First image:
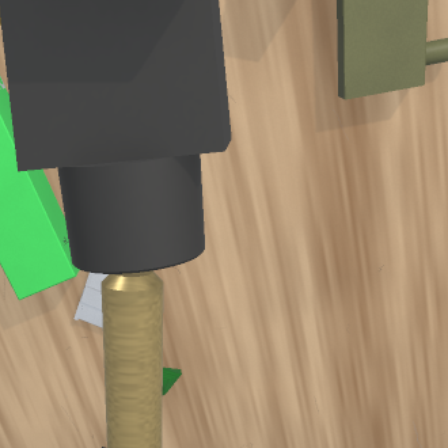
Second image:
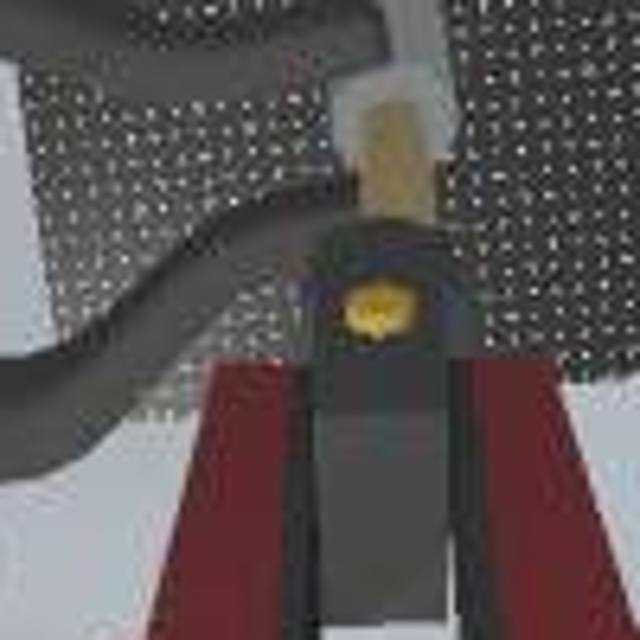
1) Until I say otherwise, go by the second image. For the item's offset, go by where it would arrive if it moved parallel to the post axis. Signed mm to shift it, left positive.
-1.7 mm

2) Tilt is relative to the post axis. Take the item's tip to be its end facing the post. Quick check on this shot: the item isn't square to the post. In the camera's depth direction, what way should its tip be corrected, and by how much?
Toward the camera, 5°

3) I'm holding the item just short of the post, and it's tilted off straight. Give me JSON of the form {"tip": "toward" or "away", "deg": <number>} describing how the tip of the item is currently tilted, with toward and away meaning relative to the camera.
{"tip": "away", "deg": 5}

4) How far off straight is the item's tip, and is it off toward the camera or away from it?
5°, away from the camera

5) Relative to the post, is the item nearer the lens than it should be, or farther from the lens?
Farther

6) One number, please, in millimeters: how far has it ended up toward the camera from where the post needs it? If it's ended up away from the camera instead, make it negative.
-1.0 mm

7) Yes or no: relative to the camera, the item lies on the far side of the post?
Yes
